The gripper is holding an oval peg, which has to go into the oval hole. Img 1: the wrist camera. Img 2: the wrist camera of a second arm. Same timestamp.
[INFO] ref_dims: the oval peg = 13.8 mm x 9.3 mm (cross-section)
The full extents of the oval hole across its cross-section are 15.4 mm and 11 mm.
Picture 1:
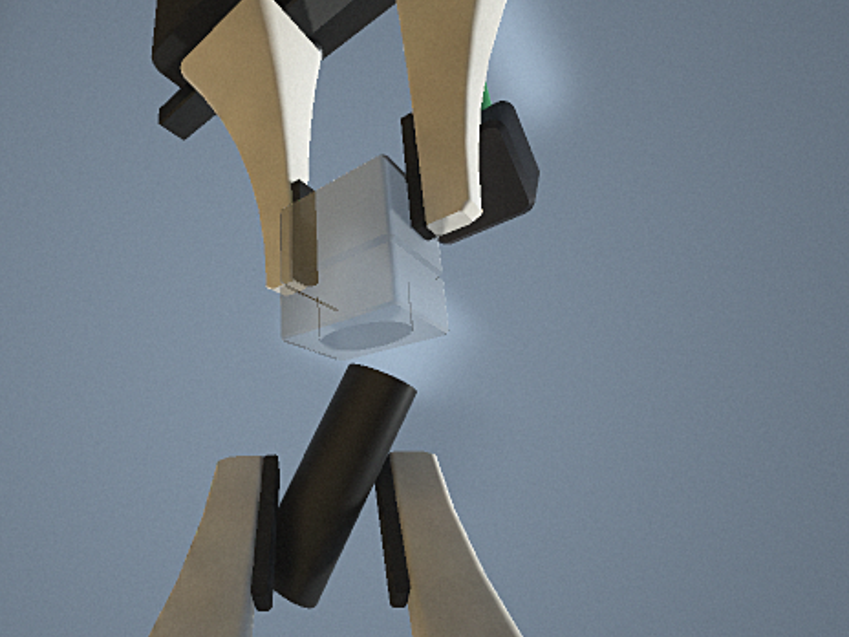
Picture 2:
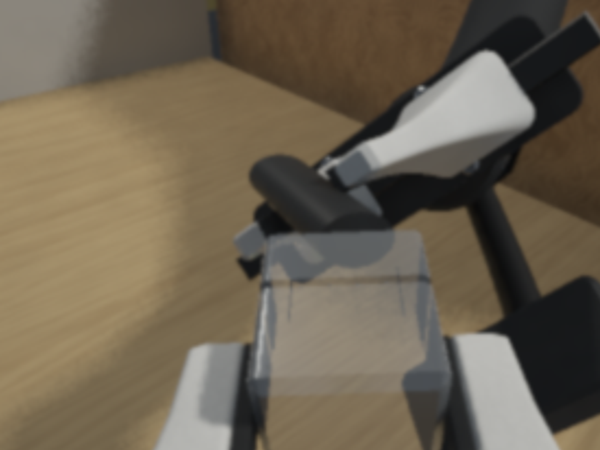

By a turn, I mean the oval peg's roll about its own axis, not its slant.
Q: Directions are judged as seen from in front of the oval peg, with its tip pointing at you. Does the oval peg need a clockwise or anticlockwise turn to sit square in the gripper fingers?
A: clockwise

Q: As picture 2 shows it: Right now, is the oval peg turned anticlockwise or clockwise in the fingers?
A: anticlockwise

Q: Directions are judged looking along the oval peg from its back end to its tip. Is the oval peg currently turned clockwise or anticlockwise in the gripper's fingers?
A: clockwise

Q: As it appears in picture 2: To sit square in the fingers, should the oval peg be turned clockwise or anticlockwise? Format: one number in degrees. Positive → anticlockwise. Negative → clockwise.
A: -27.2
